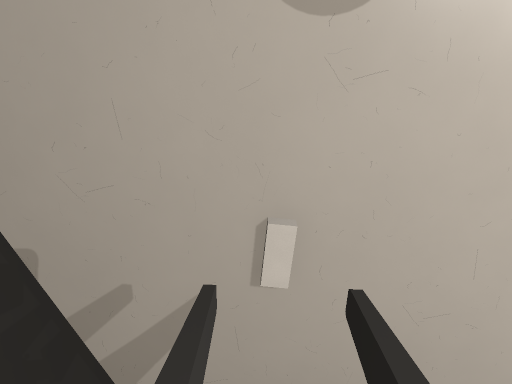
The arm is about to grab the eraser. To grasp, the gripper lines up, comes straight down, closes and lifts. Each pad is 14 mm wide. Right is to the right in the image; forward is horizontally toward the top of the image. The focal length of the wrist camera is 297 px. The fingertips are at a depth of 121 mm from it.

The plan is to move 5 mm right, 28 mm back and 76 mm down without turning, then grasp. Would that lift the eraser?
No.

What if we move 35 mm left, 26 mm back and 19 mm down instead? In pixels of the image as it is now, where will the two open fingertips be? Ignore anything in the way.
(154, 314) and (260, 318)

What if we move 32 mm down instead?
(225, 255) and (329, 259)

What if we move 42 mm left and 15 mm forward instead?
(108, 262) and (242, 266)

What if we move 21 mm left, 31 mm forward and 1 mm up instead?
(157, 228) and (299, 232)

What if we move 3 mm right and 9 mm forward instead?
(223, 276) and (357, 281)

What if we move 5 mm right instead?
(228, 296) and (358, 300)

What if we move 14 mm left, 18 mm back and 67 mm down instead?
(211, 251) and (294, 254)

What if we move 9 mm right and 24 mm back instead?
(239, 342) and (362, 346)
